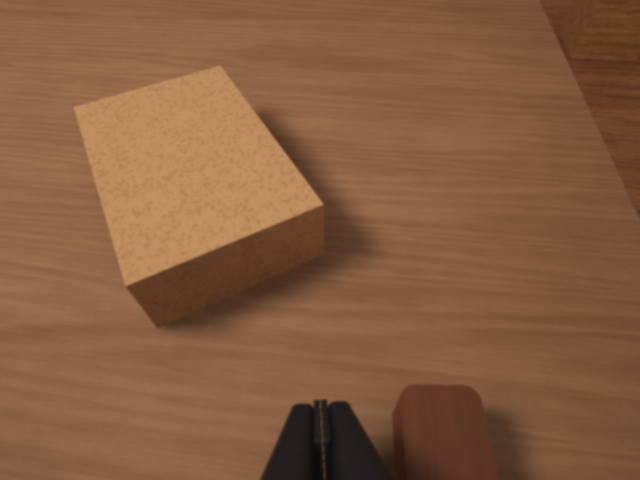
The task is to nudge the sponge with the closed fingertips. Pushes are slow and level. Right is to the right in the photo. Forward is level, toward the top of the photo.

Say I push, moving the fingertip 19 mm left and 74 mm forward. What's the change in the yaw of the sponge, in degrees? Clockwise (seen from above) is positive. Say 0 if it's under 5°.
-10
